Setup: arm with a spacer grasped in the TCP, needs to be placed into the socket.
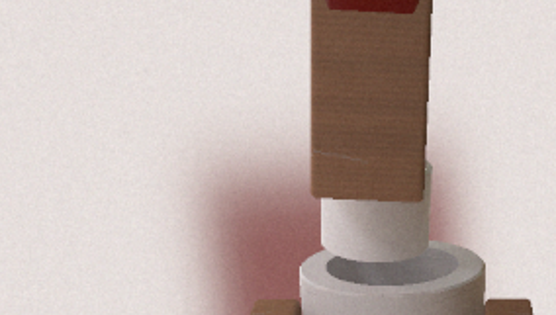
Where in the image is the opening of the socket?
(392, 264)

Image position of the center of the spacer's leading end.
(375, 241)

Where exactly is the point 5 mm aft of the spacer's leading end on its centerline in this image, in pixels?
(375, 214)

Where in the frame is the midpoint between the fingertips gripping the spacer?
(371, 175)

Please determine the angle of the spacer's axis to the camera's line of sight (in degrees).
69

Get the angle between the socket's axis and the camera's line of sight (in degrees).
72

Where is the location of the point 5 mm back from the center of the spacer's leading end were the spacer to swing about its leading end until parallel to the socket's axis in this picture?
(374, 213)

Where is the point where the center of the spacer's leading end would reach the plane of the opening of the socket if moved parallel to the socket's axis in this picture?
(376, 264)

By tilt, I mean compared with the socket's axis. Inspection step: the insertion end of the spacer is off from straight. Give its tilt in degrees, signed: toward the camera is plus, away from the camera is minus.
-5°

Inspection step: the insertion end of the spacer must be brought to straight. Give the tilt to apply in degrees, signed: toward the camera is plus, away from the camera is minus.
5°

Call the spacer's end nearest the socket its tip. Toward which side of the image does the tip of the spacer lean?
Left

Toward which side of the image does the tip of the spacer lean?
Left

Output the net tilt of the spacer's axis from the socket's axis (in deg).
6
